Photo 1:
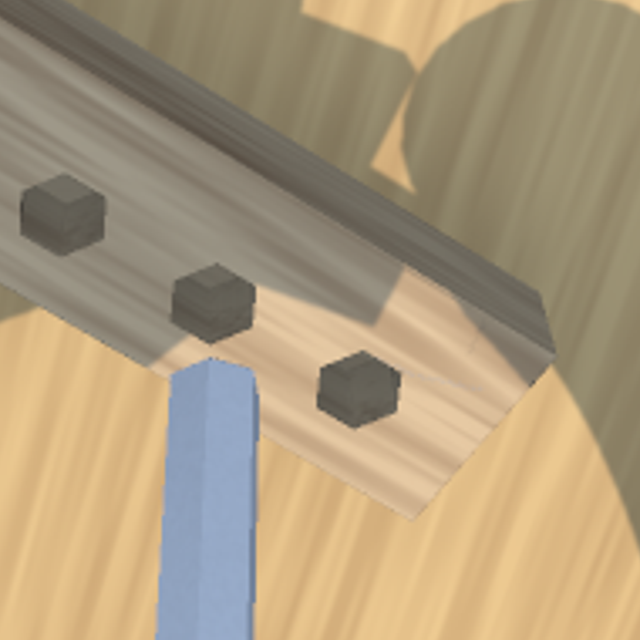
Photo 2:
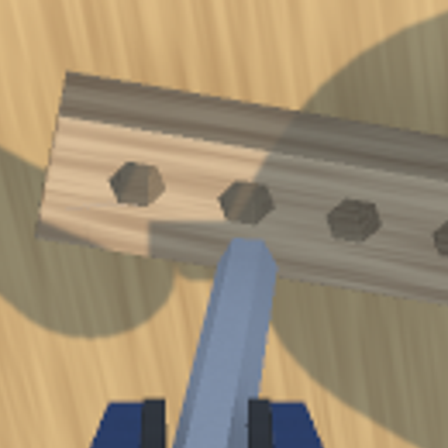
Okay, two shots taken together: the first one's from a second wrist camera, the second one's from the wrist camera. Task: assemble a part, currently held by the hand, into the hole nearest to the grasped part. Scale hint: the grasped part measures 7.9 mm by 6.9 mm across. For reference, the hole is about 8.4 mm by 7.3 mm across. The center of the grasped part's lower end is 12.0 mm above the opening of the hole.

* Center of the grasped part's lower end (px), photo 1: (215, 381)
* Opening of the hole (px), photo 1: (213, 304)
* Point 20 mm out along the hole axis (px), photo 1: (214, 440)
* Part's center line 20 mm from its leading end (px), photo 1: (206, 602)
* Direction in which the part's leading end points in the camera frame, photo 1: [0.04, -0.68, 0.73]
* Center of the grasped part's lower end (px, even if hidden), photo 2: (248, 262)
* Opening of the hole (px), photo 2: (246, 202)
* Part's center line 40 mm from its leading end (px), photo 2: (219, 408)
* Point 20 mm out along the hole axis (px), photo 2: (250, 306)
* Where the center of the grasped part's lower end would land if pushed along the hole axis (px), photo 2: (245, 203)
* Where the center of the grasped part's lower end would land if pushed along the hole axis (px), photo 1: (214, 303)

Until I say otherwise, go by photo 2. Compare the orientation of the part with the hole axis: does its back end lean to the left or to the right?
Left

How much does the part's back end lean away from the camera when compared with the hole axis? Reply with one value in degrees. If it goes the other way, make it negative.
-21

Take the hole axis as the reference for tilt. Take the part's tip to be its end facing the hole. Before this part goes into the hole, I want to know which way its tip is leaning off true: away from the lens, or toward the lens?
Away from the lens

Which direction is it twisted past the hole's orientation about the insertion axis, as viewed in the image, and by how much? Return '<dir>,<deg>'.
counterclockwise,12
